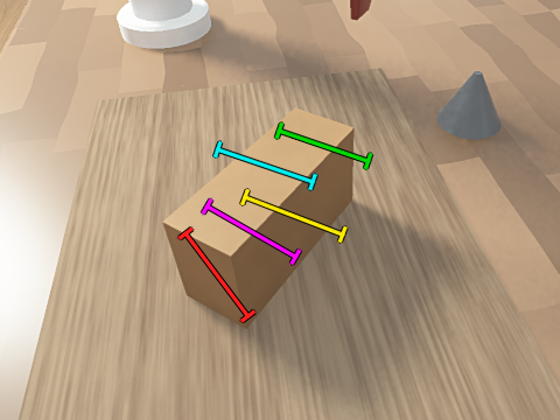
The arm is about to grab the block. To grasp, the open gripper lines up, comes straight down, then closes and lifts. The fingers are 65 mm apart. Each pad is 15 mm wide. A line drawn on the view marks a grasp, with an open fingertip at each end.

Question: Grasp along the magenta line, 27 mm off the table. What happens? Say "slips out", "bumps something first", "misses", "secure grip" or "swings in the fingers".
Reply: secure grip
